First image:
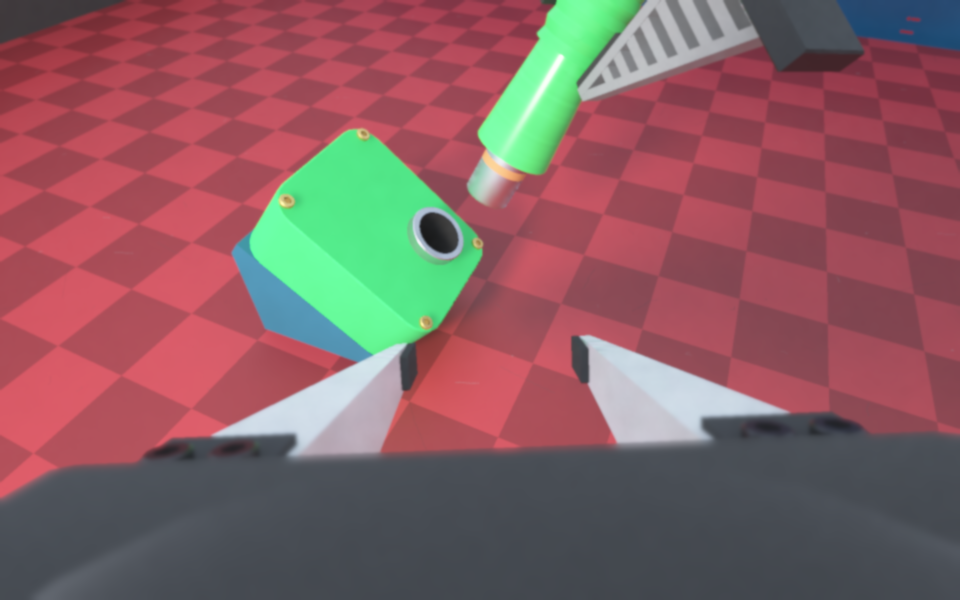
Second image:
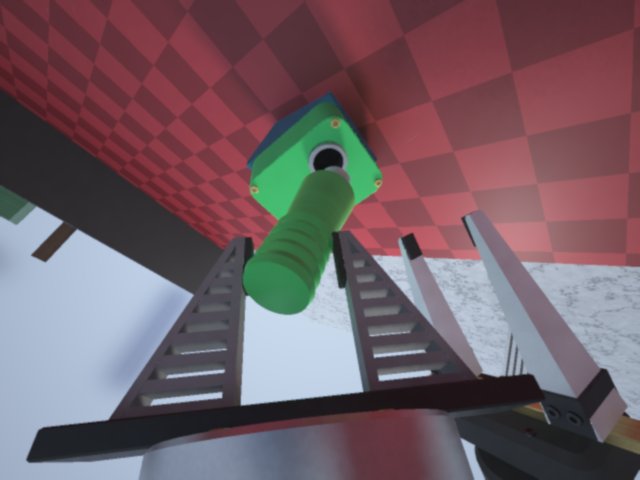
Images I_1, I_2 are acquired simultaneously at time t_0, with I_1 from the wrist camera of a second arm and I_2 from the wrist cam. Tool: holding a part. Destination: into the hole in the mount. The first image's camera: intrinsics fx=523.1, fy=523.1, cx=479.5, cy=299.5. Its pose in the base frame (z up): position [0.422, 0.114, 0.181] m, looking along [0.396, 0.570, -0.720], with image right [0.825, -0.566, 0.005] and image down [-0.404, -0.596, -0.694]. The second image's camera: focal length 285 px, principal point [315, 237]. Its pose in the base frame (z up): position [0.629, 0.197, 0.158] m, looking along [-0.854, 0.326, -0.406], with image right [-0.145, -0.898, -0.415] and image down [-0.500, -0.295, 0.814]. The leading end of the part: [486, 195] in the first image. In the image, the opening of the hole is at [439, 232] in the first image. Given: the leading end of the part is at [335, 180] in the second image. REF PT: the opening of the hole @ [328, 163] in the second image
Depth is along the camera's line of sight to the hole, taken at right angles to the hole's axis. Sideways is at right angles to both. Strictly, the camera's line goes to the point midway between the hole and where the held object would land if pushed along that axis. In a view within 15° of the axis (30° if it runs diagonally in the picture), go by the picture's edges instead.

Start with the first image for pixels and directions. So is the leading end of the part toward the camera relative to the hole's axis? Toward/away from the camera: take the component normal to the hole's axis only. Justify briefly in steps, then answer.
The first image: leading end at [486, 195], hole at [439, 232]
The second image: leading end at [335, 180], hole at [328, 163]
Let g be the gap along the axis, d the offset away from the first image's camera, and s the offset downward in the first image
s ≈ 0.9 mm
In the first image it looks 22.0 mm out along the axis: 0.7 g + 0.72 d = 22.0
In the second image it looks 9.8 mm out along the axis: 0.42 g - 0.89 d - 0.15 s = 9.8
Solving: g = 28.9 mm, d = 2.5 mm
Final answer: no

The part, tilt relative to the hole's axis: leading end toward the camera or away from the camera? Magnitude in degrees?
toward, 14°

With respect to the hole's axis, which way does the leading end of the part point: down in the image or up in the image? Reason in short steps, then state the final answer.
Leading end at [486, 195]
50 mm back along its center line: [561, 67]
If it were straight, that would be at [586, 110]
The difference has a component of 50.3 px up in the image
At about 3.34 px/mm, that's 50.3 / 3.34 = 15.1 mm
Its back end leans asin(15.1 / 50) = 18° that way, so its leading end points down in the image
Final answer: down
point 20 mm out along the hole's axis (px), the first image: [467, 208]
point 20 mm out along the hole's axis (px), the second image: [333, 178]
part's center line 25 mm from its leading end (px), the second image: [323, 202]
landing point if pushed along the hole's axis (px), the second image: [327, 158]
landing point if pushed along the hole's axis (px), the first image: [444, 231]
